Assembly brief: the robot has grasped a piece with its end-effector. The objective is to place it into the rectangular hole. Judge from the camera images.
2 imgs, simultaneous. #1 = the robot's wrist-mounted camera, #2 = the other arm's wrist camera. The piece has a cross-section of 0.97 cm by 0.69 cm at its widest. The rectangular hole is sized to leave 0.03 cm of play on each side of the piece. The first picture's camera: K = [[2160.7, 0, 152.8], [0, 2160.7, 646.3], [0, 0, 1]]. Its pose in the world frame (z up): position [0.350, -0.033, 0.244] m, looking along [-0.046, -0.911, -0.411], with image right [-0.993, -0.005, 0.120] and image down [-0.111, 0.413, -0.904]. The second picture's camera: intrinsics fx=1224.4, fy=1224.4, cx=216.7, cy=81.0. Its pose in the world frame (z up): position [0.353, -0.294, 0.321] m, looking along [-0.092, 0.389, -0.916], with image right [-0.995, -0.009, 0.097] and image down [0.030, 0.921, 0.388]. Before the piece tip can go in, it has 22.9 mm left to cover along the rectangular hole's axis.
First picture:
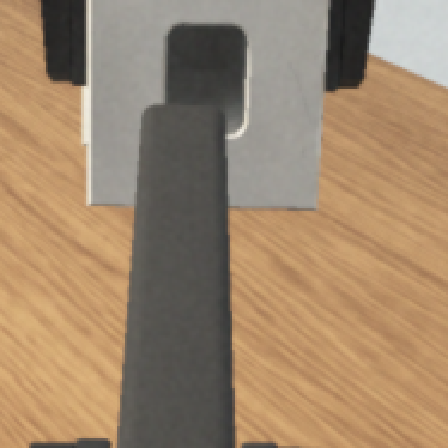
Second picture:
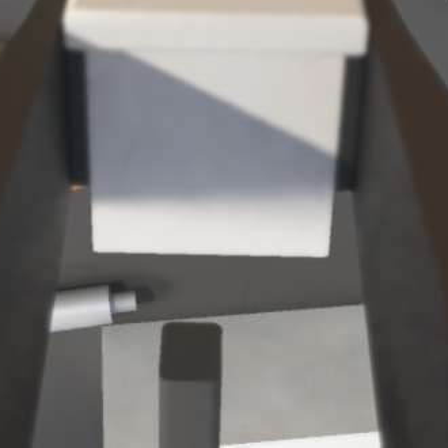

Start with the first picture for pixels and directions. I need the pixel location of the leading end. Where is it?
[182, 162]
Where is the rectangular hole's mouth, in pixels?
[205, 81]
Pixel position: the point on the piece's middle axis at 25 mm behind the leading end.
[180, 273]
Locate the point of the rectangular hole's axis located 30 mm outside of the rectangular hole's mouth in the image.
[206, 191]
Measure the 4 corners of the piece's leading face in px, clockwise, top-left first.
[141, 104], [226, 105], [222, 218], [140, 217]
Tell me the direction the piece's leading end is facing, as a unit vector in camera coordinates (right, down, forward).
[0.02, -0.52, 0.85]
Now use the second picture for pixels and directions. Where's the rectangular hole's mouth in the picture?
[212, 182]
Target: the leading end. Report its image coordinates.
[191, 350]
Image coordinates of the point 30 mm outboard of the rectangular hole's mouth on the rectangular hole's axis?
[207, 398]
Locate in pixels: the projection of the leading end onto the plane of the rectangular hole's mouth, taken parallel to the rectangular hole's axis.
[193, 181]
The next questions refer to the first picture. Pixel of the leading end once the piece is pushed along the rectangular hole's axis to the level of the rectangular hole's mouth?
[184, 81]
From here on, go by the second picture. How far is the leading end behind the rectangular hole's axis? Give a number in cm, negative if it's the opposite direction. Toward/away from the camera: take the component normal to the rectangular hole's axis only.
0.00
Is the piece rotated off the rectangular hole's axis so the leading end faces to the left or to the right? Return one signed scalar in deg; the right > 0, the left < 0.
0.0
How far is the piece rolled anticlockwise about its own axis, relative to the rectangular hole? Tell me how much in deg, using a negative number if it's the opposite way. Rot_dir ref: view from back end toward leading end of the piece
0.0
